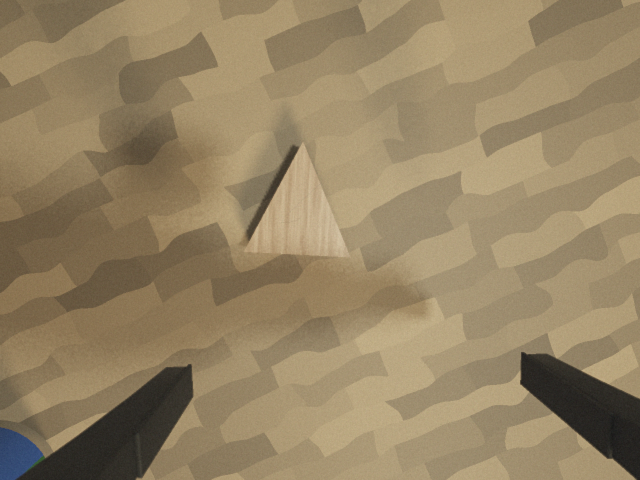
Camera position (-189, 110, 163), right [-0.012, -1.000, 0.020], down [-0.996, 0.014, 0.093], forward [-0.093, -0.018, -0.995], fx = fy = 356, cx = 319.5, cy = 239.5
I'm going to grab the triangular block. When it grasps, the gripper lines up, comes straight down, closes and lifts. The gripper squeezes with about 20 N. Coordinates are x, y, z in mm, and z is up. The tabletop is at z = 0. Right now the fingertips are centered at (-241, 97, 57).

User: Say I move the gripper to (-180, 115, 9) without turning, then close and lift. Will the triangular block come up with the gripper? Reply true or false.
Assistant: true
